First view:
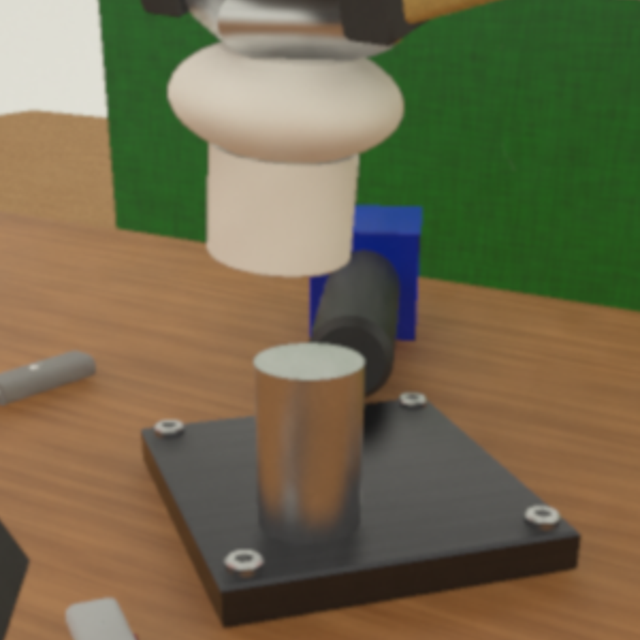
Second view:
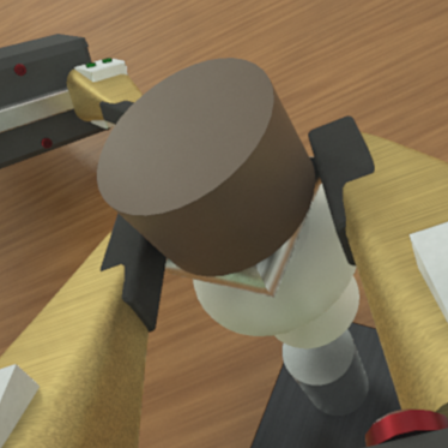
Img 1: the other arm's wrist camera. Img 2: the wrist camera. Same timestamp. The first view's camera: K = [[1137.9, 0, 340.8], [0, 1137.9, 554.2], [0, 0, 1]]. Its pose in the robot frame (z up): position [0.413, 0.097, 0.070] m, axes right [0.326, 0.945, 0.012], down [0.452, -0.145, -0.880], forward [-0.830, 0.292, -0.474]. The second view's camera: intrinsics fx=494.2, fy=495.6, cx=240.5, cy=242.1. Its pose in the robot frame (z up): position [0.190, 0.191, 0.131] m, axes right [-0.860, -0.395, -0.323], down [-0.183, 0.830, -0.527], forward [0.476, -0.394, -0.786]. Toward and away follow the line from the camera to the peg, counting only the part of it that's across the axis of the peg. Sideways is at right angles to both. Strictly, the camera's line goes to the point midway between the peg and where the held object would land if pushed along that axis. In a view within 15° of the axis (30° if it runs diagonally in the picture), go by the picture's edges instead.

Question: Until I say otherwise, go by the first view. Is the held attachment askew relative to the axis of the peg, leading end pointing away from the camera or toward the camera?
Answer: Away
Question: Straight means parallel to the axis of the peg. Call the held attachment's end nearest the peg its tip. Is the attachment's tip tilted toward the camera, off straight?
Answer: No.
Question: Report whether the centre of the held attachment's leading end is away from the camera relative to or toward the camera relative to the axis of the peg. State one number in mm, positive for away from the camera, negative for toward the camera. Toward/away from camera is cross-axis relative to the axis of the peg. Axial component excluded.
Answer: -0.9
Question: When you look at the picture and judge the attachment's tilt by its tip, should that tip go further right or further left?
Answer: The tip should go further right.
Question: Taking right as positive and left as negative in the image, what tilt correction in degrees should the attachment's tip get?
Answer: 3.8°
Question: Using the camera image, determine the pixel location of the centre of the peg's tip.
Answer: [309, 360]
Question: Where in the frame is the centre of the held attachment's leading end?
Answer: [278, 252]
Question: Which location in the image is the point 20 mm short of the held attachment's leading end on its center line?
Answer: [285, 127]
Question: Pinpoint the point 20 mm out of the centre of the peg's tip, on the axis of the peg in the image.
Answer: [308, 245]
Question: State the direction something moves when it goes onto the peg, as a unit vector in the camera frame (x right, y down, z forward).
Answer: [-0.01, 0.88, 0.47]
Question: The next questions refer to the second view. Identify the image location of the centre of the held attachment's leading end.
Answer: [310, 302]
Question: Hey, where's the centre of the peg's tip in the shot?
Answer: [317, 349]
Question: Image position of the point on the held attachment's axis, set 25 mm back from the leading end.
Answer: [270, 249]
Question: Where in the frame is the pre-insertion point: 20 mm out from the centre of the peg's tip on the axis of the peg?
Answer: [300, 318]
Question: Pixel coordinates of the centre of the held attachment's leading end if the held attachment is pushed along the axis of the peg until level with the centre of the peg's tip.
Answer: [325, 332]
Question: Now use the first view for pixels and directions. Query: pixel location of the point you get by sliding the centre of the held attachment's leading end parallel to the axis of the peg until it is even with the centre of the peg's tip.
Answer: [280, 362]
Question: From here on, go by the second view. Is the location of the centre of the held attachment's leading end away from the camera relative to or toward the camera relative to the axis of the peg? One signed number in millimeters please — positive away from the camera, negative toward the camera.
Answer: 3.1
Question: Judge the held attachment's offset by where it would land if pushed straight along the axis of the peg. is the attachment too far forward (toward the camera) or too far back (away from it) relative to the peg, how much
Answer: too far back, 3.1 mm
